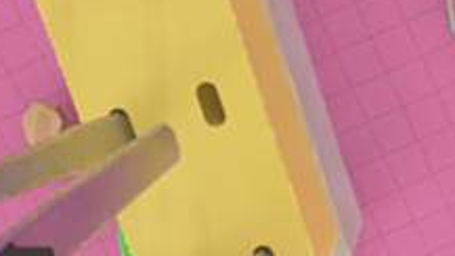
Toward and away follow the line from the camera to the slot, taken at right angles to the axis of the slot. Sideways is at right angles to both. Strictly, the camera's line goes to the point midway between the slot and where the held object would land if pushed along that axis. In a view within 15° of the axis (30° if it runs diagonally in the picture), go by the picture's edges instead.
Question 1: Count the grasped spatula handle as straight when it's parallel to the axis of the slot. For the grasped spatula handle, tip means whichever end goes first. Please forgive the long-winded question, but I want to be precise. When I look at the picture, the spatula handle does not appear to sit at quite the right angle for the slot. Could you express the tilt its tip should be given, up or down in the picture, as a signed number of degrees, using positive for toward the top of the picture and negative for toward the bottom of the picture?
-4.2°
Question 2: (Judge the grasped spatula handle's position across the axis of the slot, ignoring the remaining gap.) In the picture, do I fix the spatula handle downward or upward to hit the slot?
Fix it upward in the picture.
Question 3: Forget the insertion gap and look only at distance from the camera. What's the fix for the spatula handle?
Move it toward the camera.
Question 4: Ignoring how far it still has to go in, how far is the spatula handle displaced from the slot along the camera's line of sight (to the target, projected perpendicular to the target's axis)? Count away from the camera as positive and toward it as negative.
+7.2 mm
